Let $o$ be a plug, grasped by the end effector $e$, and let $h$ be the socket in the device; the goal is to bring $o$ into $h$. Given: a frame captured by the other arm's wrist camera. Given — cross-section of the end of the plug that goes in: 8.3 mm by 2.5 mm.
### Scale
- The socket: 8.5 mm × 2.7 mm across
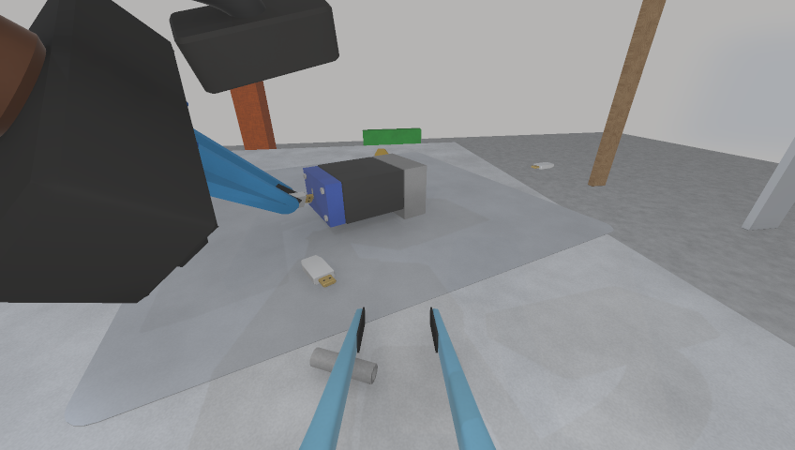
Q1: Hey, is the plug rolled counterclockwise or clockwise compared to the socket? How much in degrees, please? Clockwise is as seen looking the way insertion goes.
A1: Unclear from this view: somewhere between 60° clockwise and 15° clockwise. I'd look again from closer, or from another side.

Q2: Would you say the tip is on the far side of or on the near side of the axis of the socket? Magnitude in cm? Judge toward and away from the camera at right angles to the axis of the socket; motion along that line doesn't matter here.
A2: Unclear from this view: somewhere between 1.00 cm to the near side and 0.40 cm to the far side. A closer look or another angle would help.

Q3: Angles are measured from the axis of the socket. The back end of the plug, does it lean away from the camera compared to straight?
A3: No

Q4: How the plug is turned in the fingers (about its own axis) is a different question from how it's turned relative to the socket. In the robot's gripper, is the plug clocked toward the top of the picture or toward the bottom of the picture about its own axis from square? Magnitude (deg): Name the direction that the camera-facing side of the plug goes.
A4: Can't tell exactly from this view: probably between 34° up and 11° down. A closer look or another angle would help.
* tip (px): (312, 197)
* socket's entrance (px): (312, 193)
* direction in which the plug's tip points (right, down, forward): [0.75, -0.22, 0.62]
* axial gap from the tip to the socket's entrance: 0.08 cm
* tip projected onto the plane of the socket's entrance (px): (313, 197)
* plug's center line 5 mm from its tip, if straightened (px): (306, 199)
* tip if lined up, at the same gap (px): (311, 194)
